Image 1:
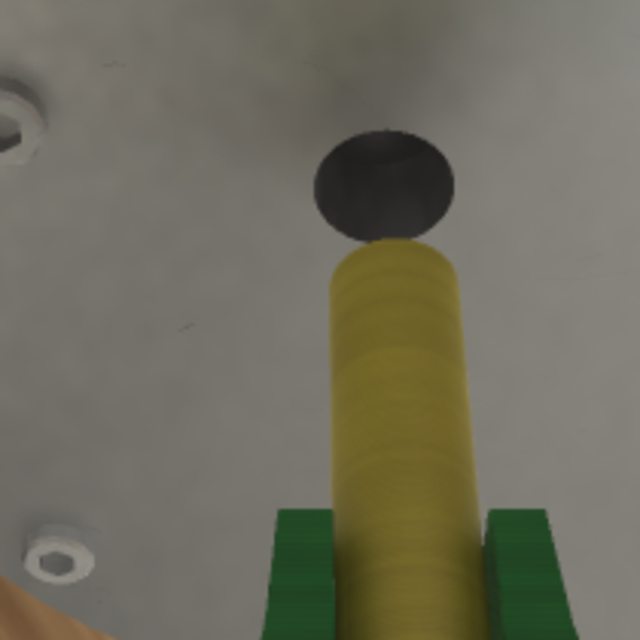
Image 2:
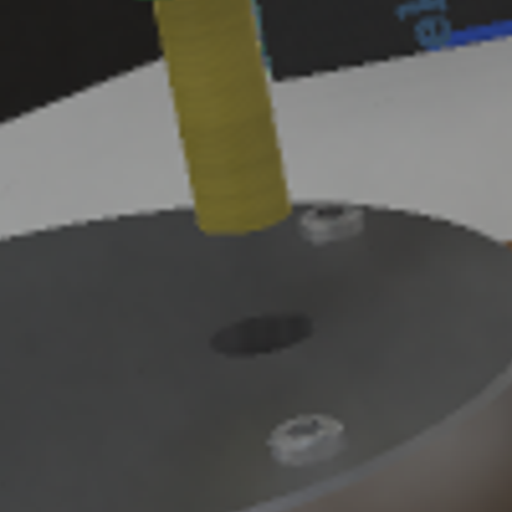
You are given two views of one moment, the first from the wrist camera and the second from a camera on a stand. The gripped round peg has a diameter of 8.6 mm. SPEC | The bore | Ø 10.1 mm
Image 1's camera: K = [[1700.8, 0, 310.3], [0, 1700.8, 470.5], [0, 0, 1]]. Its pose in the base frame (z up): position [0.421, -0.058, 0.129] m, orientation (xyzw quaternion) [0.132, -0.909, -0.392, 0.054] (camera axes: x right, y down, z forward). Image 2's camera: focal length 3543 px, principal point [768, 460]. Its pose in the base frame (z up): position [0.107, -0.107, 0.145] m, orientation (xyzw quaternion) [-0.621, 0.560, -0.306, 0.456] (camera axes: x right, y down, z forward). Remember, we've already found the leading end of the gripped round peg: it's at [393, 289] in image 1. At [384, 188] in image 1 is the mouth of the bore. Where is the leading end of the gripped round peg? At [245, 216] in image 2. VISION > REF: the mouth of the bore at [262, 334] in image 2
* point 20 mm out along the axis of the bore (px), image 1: [391, 383]
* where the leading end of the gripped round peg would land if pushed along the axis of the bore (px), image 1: [389, 182]
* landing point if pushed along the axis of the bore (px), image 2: [268, 334]
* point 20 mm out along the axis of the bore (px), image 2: [221, 130]
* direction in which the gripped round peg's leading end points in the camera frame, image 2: [0.13, 0.91, 0.40]
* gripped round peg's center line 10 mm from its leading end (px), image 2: [224, 113]
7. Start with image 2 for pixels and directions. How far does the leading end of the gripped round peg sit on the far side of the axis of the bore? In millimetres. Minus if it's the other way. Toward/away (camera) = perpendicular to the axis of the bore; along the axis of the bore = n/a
-0.4
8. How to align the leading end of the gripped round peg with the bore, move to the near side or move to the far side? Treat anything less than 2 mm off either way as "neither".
neither
